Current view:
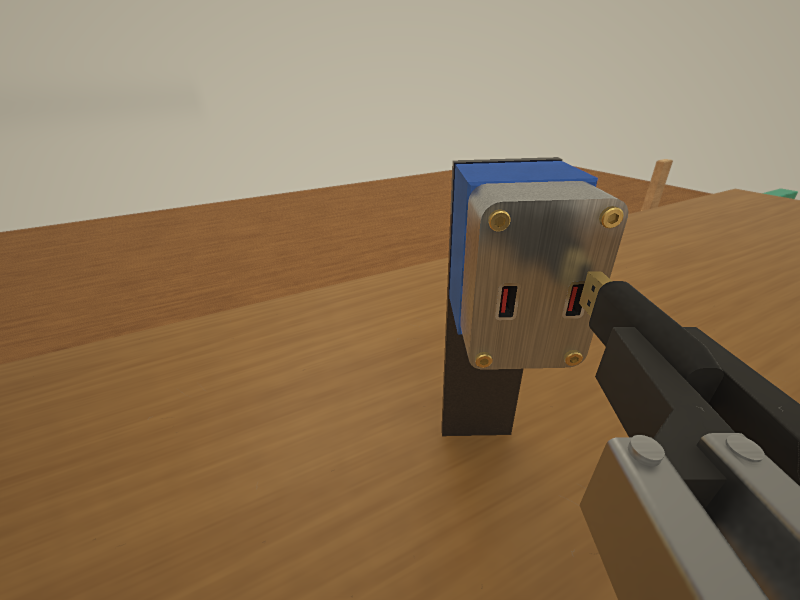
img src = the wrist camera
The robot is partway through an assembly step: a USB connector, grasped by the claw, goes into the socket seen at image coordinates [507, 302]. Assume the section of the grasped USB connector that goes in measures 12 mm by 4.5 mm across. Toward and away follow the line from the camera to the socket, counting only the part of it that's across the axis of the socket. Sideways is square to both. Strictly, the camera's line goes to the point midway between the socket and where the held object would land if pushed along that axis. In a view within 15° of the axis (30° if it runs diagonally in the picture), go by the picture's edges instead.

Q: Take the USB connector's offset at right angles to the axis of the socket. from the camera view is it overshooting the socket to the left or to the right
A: to the right

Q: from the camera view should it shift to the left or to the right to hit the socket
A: to the left
